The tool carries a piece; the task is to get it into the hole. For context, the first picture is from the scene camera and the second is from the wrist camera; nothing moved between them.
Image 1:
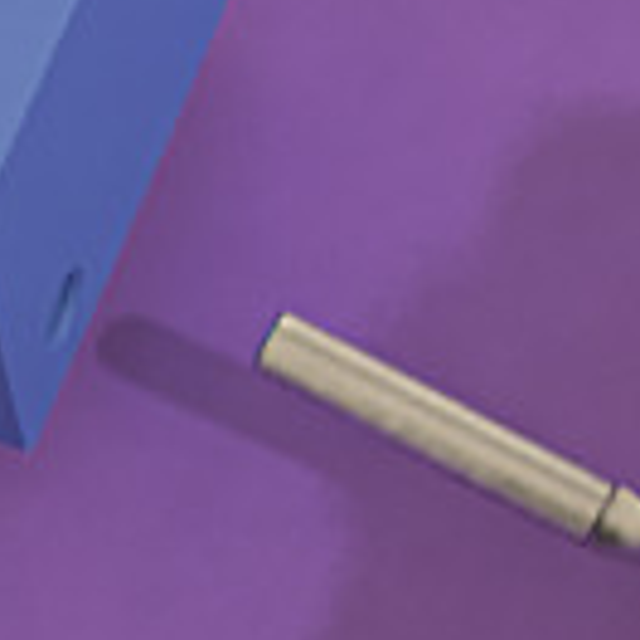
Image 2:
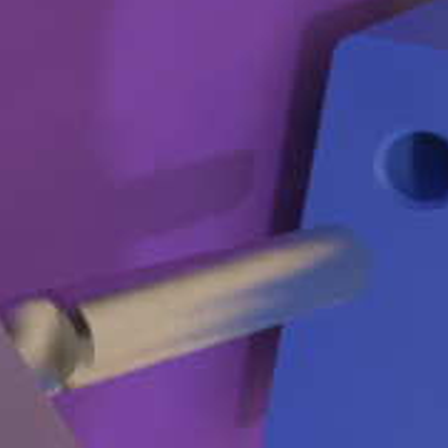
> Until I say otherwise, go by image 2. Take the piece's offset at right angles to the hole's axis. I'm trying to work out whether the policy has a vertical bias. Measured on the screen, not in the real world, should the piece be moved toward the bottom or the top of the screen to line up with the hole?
Top
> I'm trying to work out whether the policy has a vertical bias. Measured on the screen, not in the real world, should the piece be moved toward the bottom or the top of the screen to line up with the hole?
Top
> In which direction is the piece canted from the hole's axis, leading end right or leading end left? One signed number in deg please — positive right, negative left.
7
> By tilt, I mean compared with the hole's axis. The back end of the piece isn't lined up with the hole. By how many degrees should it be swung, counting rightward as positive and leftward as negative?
+7°
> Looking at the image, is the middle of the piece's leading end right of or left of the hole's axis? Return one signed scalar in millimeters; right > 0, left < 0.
1.1
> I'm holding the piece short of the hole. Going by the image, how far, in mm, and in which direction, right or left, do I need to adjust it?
1.1 mm, left
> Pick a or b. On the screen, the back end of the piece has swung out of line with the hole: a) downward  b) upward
b
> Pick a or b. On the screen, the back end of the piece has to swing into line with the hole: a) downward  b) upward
a
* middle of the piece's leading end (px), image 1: [266, 339]
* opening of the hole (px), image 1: [64, 309]
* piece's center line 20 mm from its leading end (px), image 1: [406, 413]
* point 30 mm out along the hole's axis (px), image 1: [286, 380]
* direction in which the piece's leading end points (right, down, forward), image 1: [-0.88, -0.46, 0.09]
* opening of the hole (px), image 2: [418, 168]
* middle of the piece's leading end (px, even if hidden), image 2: [336, 262]
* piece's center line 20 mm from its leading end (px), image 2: [235, 290]
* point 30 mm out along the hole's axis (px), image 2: [317, 238]
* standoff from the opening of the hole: 25.9 mm
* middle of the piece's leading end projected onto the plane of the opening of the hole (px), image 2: [421, 199]
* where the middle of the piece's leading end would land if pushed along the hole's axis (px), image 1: [75, 278]
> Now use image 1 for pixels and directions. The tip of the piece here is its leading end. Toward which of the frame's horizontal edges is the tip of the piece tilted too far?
Toward the top edge
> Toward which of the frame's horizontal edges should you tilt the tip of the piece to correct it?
Toward the bottom edge
